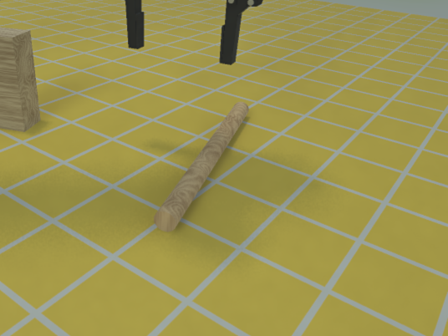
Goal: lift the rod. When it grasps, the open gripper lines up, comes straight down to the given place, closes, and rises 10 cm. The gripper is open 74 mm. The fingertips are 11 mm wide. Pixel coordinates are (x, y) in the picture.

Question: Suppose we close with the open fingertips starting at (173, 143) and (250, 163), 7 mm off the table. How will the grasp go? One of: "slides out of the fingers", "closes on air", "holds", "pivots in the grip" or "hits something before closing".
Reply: holds
